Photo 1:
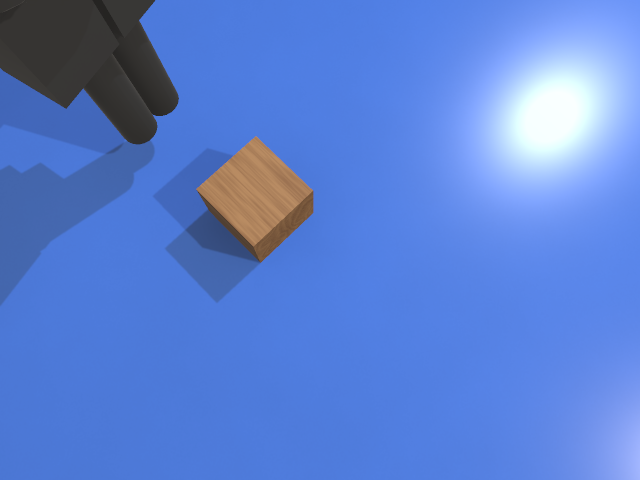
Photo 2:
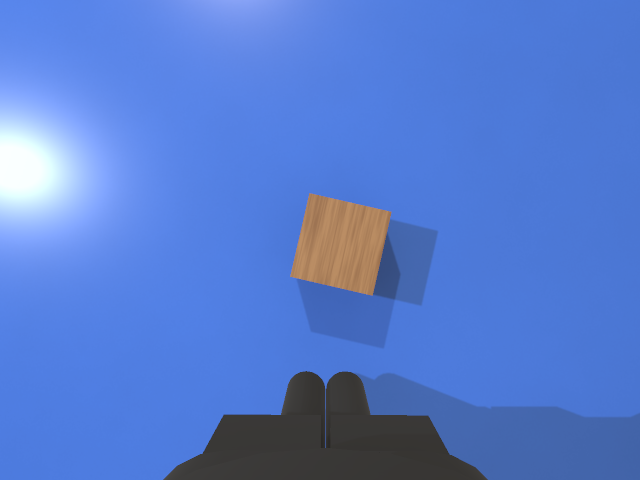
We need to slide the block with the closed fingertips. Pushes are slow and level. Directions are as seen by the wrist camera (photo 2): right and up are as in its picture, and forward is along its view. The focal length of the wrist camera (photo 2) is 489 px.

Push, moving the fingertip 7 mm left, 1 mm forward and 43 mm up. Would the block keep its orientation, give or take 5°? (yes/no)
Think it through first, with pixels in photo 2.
The push goes from (325, 389) to (305, 262).
In photo 2, it goes mostly up.
The center of mass is at (339, 244).
The push's line passes left of the center of mass.
Pushing up, left of the center of mass, turns it clockwise.
Answer: no

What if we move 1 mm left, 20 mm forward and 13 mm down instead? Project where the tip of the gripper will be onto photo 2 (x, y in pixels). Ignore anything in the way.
(323, 407)

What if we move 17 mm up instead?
(325, 340)

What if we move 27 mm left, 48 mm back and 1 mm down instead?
(217, 454)
